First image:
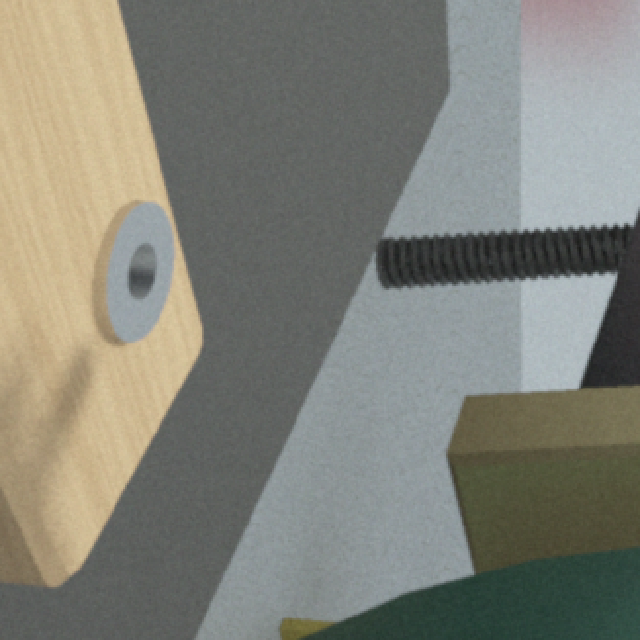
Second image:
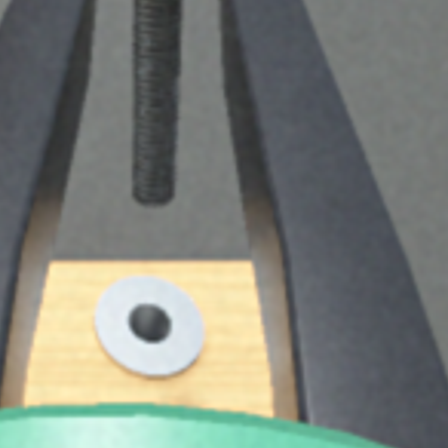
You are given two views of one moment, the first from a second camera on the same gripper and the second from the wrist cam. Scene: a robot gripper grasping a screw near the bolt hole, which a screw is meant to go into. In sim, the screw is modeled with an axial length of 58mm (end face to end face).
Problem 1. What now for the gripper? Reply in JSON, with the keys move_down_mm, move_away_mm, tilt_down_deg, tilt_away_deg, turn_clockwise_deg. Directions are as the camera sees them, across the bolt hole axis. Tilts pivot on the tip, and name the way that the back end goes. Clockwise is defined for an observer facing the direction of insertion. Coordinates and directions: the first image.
{"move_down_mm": 4.8, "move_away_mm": 4.3, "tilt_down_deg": 9, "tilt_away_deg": 4, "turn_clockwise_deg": 0}
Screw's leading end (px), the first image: [383, 263]
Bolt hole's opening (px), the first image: [142, 271]
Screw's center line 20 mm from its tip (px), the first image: [517, 255]
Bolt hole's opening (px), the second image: [149, 323]
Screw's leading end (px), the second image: [153, 191]
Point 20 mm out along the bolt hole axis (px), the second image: [170, 254]
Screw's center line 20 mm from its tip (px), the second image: [155, 106]
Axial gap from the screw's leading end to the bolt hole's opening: 36.5 mm
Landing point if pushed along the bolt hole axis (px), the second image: [116, 322]
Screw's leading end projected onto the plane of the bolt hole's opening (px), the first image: [133, 238]
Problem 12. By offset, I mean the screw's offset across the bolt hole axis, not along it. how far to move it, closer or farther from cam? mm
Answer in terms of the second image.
farther, 2.3 mm
